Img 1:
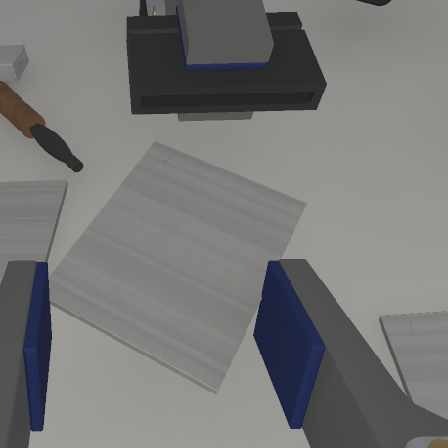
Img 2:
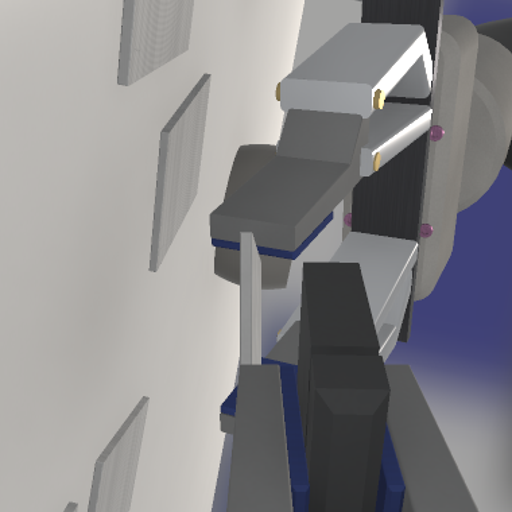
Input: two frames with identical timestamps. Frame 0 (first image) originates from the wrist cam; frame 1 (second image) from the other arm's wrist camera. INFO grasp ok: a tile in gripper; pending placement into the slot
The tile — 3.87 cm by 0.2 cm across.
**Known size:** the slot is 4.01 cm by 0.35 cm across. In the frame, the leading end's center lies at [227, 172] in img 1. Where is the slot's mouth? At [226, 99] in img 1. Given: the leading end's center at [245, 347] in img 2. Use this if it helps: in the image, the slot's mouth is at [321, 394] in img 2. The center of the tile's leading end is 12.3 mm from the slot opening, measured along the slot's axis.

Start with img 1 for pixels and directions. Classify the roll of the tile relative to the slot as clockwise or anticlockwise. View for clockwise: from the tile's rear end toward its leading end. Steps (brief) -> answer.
Across its leading end, its midline runs from [154, 143] to [306, 205]
Matched to the slot, that would run from [154, 145] to [307, 203]
So it's rolled about 2° clockwise
Answer: clockwise
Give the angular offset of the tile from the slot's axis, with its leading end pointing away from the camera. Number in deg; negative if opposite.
+13
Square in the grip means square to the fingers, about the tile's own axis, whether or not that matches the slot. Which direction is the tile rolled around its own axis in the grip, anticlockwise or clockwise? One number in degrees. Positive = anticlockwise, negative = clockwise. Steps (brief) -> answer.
Across its leading end, its midline runs from [154, 143] to [306, 205]
Square in the fingers, that would run from [154, 143] to [306, 205]
So it's rolled about 0°
Answer: 0
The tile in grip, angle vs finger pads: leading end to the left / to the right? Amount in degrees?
32° right
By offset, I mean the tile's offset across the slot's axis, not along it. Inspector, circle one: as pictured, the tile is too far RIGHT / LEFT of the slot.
Left
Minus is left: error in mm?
-3.4 mm
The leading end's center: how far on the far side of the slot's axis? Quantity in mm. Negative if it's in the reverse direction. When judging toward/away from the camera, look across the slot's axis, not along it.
+11.2
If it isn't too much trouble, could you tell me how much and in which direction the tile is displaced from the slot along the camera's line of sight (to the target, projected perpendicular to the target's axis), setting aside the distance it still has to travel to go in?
11.2 mm away from the camera
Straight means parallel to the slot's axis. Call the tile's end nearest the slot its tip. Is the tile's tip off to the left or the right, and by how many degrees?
The right, 29°
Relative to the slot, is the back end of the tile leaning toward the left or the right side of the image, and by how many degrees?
Toward the left side, 29 degrees
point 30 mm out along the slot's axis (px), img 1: [249, 198]
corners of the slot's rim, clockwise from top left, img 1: [141, 96], [315, 91], [310, 103], [140, 107]
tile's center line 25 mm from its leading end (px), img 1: [181, 245]
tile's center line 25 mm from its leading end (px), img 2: [252, 346]
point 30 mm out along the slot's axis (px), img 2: [311, 299]
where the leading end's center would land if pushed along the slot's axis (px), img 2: [243, 391]
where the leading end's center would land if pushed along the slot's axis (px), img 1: [219, 136]
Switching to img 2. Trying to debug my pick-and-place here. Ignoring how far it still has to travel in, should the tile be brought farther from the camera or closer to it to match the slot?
Farther
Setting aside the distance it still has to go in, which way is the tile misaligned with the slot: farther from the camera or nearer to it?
Nearer
